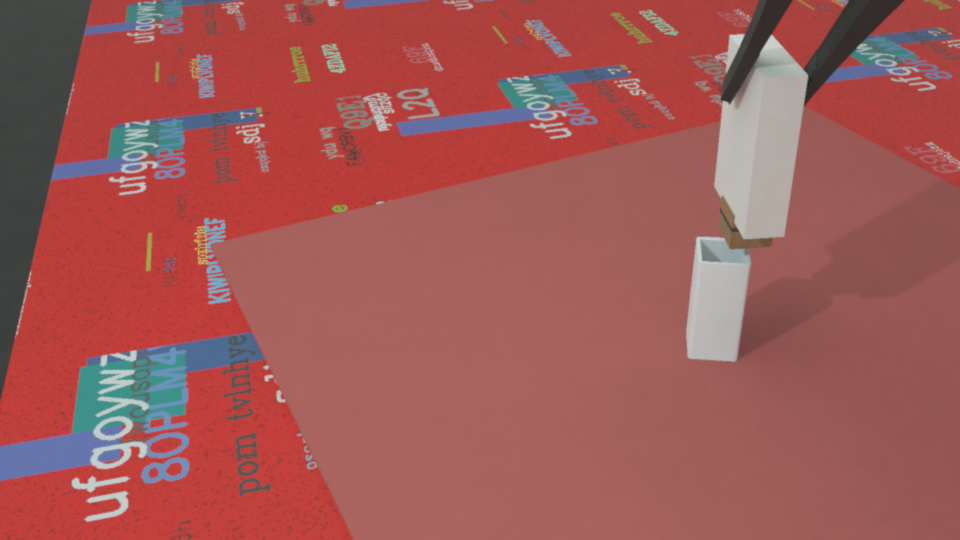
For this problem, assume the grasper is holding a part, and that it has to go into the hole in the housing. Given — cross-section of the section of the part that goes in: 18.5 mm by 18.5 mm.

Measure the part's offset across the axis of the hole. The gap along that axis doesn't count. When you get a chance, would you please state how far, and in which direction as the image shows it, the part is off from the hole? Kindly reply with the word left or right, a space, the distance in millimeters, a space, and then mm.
right 8 mm
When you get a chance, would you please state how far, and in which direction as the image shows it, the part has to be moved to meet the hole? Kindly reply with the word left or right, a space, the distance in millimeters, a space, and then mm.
left 8 mm
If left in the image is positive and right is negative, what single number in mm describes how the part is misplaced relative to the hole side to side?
-8 mm
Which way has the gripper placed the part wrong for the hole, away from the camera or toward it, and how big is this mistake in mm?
Away from the camera, 2 mm.
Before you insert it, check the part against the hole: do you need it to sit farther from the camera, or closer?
Closer
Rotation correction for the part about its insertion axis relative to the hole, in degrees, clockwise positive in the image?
+12
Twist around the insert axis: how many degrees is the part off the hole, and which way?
12°, counterclockwise
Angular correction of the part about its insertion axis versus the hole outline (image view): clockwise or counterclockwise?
clockwise
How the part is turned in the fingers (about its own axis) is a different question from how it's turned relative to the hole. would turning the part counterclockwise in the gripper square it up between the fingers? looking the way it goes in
no
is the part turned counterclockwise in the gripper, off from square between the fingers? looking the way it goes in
yes
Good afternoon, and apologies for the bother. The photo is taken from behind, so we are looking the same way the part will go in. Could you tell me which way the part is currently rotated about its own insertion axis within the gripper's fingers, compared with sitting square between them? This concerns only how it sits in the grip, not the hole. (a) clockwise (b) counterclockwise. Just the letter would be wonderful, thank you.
b
